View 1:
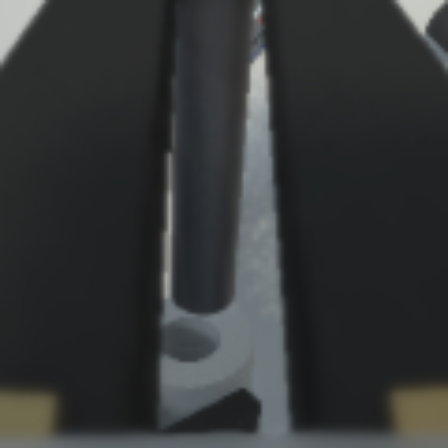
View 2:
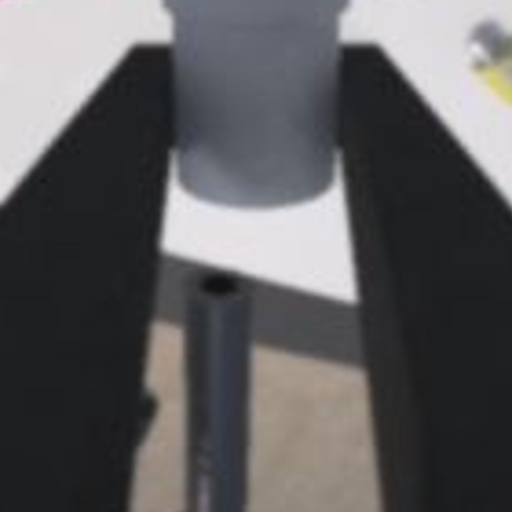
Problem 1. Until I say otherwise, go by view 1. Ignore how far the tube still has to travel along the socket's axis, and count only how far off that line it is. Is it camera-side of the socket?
Yes.
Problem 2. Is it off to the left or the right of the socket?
right
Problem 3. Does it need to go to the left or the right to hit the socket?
left
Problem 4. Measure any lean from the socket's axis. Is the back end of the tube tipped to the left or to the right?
right
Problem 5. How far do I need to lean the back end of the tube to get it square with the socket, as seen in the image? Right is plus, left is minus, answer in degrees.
-3.0°
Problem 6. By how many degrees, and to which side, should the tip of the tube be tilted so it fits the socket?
3.0° to the right
